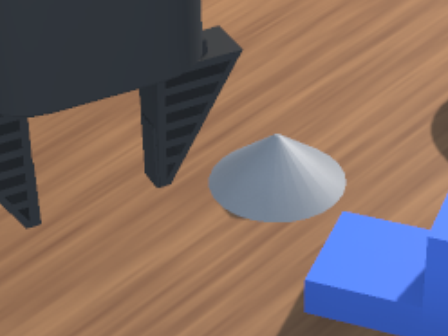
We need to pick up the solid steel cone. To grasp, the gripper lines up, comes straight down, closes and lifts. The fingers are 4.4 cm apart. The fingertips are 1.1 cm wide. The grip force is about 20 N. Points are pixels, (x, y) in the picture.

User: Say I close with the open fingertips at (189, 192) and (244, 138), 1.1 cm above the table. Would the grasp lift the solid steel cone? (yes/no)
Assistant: no
